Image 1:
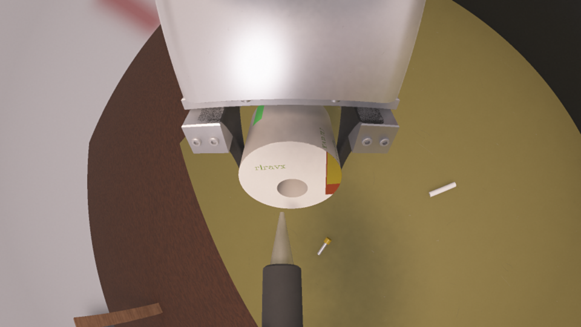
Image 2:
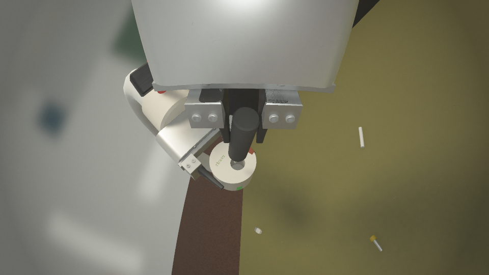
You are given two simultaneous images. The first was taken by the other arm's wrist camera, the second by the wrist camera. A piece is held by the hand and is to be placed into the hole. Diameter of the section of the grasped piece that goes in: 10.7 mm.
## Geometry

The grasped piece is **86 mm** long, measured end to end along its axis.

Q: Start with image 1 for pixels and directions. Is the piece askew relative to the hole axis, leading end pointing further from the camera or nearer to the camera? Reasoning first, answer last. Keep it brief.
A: If it were straight, the piece would be seen about 59° from end-on
It's seen about 64° from end-on
Its rear end leans 64 - 59 = 5° further from the camera, so its leading end points nearer to the camera
So: Nearer
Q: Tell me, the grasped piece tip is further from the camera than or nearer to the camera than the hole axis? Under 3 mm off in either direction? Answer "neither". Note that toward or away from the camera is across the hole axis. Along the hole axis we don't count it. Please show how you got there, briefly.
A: Image 1: leading end at (282, 212), hole at (292, 188)
Image 2: leading end at (235, 162), hole at (237, 163)
Let g be the gap along the axis, d the offset away from image 1's camera, and s the offset to the right in image 1
s ≈ -5.0 mm
In image 1 it looks 11.9 mm out along the axis: 0.8 g + 0.6 d + 0.02 s = 11.9
In image 2 it looks 0.6 mm out along the axis: 0.32 g - 0.61 d + 0.72 s = 0.6
Solving: g = 14.5 mm, d = 0.7 mm
So: neither
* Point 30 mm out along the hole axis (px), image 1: (292, 241)
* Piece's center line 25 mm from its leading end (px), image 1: (282, 262)
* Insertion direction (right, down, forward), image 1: [0.01, -0.72, 0.69]
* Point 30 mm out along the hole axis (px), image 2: (238, 152)
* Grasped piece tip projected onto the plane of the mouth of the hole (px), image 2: (235, 166)
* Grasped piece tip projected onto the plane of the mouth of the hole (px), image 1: (282, 189)
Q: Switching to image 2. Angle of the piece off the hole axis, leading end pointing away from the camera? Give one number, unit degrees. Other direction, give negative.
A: 1
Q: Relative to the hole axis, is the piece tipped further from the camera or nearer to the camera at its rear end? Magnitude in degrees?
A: 1 deg nearer
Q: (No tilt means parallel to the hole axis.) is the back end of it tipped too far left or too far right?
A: right
